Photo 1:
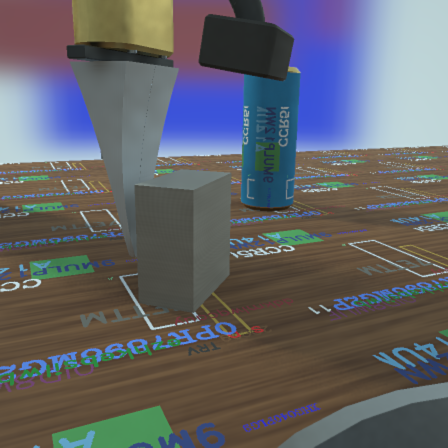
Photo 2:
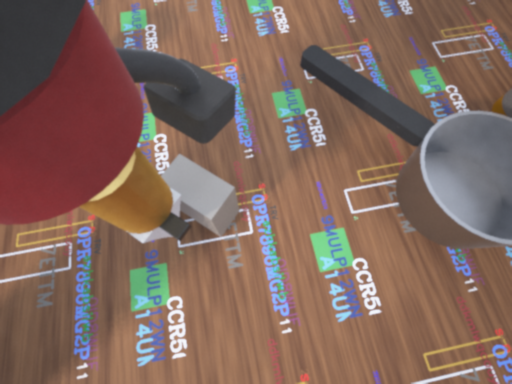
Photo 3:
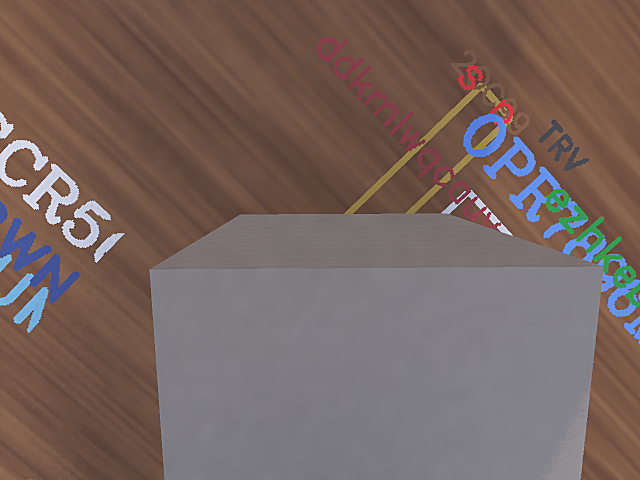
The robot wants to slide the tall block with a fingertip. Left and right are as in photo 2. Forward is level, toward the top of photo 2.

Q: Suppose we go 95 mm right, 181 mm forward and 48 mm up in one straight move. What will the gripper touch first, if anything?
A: The tall block
